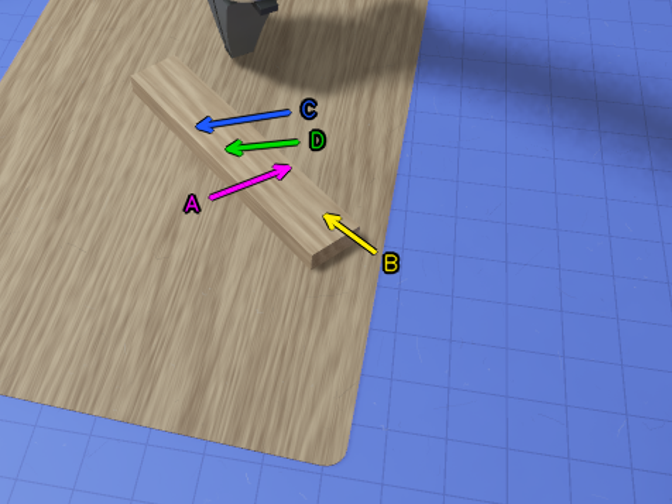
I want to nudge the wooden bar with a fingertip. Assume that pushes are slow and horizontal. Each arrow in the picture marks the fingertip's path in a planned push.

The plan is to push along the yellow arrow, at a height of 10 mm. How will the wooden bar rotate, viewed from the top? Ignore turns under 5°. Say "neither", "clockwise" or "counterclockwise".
neither
